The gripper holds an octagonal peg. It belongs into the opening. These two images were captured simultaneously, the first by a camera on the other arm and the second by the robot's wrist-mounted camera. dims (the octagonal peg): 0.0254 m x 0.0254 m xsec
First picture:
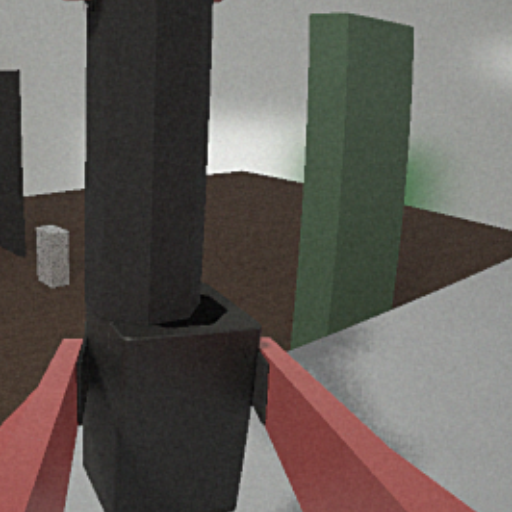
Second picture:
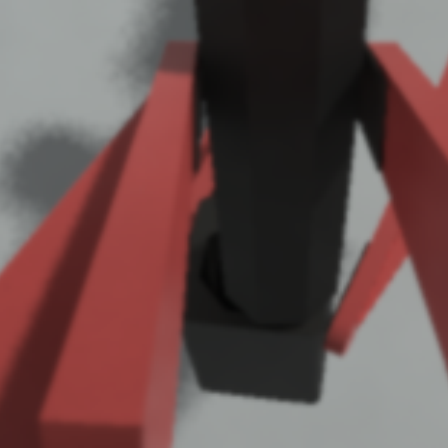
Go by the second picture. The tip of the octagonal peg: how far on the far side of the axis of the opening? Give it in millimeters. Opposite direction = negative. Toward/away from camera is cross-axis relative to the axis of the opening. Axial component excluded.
-3.7
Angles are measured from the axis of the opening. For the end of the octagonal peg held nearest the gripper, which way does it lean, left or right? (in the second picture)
right
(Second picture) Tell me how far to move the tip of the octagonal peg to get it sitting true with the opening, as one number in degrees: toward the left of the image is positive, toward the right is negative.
-2°
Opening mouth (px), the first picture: [169, 306]
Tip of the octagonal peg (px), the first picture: [142, 302]
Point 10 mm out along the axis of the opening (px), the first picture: [172, 266]
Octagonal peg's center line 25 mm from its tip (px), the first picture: [145, 199]
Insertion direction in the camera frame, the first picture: [-0.04, 0.96, 0.28]
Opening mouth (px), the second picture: [257, 263]
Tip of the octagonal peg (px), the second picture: [281, 274]
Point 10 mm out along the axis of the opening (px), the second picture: [255, 244]
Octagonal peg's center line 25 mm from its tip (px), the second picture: [281, 222]
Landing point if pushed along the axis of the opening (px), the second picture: [281, 275]
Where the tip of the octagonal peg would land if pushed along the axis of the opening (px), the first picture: [142, 304]
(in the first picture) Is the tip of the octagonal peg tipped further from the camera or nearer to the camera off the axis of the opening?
Further
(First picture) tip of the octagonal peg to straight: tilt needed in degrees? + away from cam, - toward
-2°
